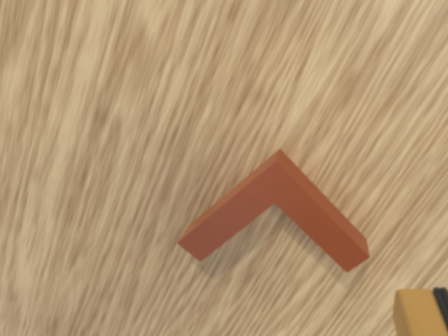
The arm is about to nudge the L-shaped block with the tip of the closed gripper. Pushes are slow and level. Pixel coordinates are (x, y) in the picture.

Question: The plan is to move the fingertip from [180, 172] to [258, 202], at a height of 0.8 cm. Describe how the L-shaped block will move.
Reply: It slides along with almost no turn.
